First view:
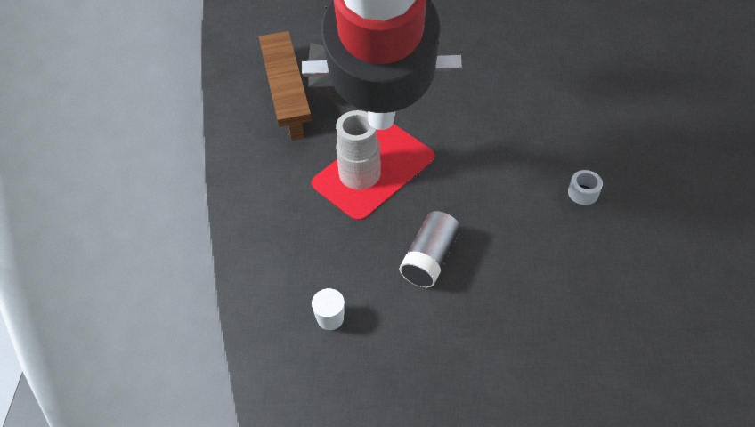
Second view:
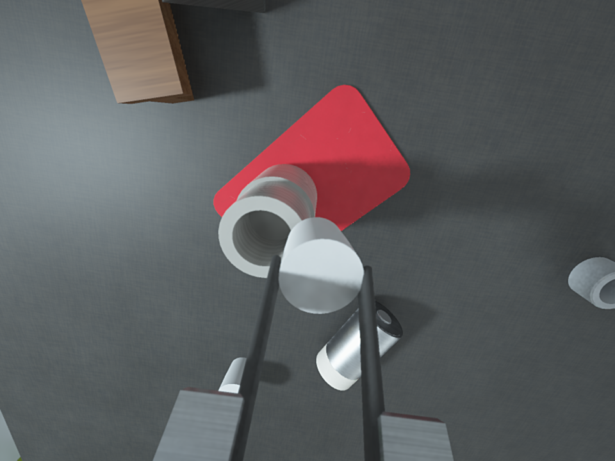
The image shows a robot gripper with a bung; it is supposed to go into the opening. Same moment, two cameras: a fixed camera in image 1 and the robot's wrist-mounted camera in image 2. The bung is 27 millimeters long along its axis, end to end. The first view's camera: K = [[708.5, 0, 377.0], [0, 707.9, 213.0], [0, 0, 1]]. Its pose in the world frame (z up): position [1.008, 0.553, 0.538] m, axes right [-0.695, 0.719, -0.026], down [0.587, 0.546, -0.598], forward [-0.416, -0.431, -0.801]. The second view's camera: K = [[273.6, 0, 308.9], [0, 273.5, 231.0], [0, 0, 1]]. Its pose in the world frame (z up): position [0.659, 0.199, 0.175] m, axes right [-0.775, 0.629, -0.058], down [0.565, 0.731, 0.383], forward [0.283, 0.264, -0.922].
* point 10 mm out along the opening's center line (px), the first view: (355, 117)
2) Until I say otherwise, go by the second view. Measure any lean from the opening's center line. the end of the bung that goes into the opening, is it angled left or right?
left
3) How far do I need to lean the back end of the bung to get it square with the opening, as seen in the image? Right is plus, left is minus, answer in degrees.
-5°
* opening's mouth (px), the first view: (356, 125)
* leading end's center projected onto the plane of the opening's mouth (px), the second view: (315, 241)
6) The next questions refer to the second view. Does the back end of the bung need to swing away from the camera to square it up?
Yes
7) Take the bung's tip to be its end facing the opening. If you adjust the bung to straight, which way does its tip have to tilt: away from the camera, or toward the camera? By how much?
Toward the camera, 3 degrees
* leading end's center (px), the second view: (315, 243)
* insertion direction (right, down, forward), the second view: [0.06, -0.38, 0.92]
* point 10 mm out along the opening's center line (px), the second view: (256, 250)
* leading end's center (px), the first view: (380, 120)
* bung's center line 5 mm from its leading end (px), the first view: (381, 116)
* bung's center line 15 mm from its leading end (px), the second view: (318, 260)
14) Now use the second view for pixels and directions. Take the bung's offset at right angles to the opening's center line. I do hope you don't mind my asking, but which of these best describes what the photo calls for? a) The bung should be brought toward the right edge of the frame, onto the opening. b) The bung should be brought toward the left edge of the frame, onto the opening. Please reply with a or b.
b
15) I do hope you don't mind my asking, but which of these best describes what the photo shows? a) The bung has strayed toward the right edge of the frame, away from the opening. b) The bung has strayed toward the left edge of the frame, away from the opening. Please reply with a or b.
a
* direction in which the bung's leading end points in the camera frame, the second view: [-0.05, -0.36, 0.93]
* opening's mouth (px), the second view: (262, 239)
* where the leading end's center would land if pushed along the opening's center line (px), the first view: (380, 122)
